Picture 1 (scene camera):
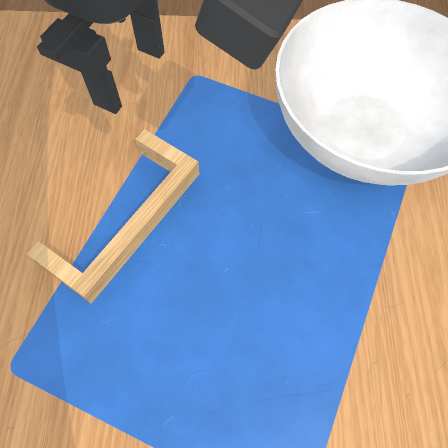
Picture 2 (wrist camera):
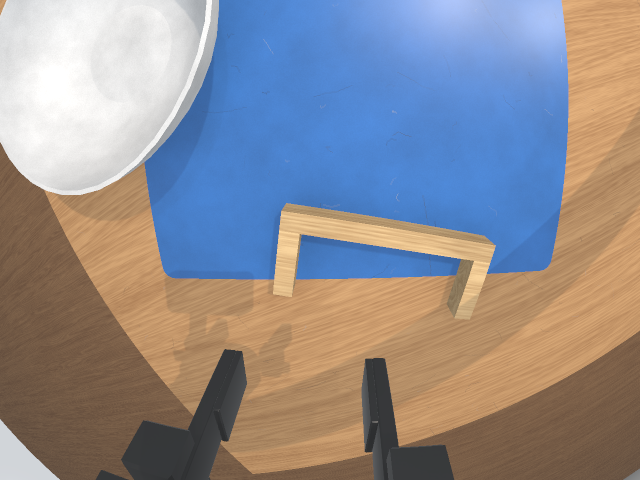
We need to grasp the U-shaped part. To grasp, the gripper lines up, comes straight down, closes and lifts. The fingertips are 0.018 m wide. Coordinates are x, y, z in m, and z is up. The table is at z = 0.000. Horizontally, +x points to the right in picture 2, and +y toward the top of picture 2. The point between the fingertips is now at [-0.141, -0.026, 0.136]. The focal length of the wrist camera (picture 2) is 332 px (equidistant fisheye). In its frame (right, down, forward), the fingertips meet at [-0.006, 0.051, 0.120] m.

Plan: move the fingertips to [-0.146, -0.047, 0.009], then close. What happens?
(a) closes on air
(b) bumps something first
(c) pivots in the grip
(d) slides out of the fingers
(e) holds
b

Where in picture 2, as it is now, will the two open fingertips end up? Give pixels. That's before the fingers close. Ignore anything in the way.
[283, 275] and [344, 277]
